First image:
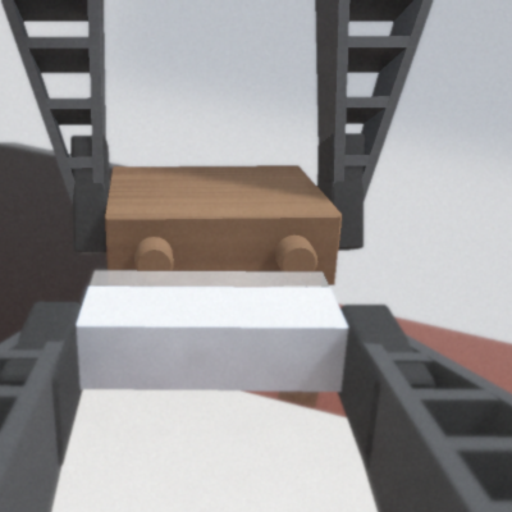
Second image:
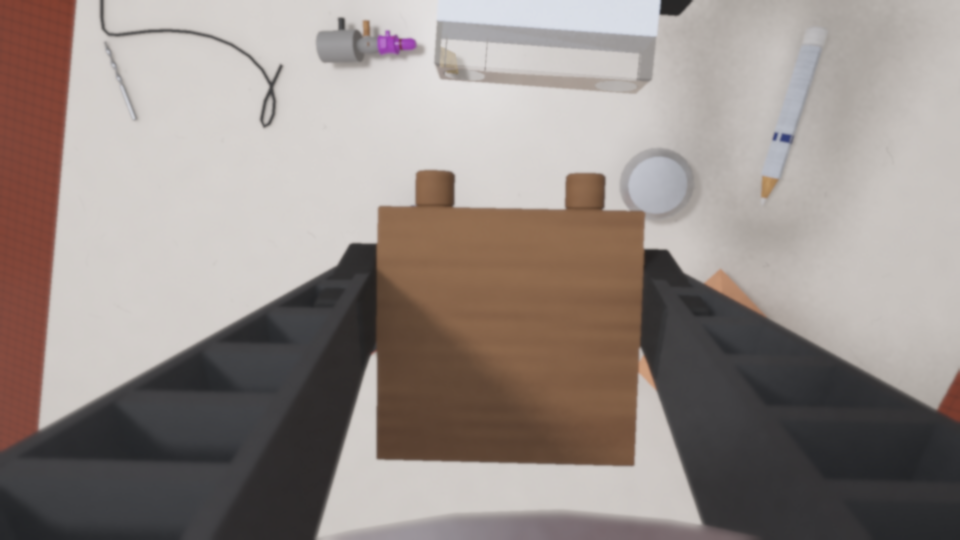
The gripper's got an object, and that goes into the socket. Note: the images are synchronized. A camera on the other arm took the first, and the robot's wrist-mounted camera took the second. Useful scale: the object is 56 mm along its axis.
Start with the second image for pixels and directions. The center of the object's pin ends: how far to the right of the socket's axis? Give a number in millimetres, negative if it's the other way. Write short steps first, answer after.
Leading end at (510, 172), socket at (540, 80)
Gap along the axis ≈ 18.1 mm
Pushed straight in, it lands at (517, 78)
Its miss has a component of 22.2 px left
Scale that way ≈ 5.14 px/mm
Offset = 22.2 / 5.14 = 4.3 mm
=> -4.3

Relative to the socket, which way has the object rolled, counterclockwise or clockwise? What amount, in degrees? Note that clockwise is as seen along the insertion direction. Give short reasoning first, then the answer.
Across its leading end, its midline runs from (416, 170) to (605, 174)
Matched to the socket, that would run from (416, 170) to (605, 174)
So it's rolled about 0°
=> 0 degrees

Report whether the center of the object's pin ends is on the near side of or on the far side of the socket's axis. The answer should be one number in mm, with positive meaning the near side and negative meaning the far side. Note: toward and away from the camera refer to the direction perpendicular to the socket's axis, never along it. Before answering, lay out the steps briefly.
The second image: leading end at (510, 172), socket at (540, 80)
The first image: leading end at (227, 264), socket at (207, 299)
Let g be the gap along the axis, d the offset away from the second image's camera, and s the offset to the right in the second image
s ≈ -4.3 mm
In the second image it looks 17.5 mm out along the axis: 0.97 g + 0.24 d = 17.5
In the first image it looks 6.8 mm out along the axis: 0.38 g - 0.92 d + 0.11 s = 6.8
Solving: g = 18.1 mm, d = -0.4 mm
=> 0.4

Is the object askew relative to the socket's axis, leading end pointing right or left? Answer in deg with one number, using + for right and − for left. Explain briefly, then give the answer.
Leading end at (510, 172)
50 mm back along its center line: (504, 419)
If it were straight, that would be at (490, 419)
The difference has a component of 14.0 px right
At about 4.91 px/mm, that's 14.0 / 4.91 = 2.9 mm
Its rear end leans asin(2.9 / 50) = 3° that way, so its leading end points left
=> -3
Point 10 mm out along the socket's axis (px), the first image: (206, 279)
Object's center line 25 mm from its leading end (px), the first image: (216, 228)
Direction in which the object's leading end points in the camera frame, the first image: [0.05, 0.44, -0.90]
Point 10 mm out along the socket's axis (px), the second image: (535, 132)
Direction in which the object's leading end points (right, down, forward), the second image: [0.02, -1.00, -0.08]
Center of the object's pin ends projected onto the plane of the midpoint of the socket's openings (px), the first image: (231, 298)
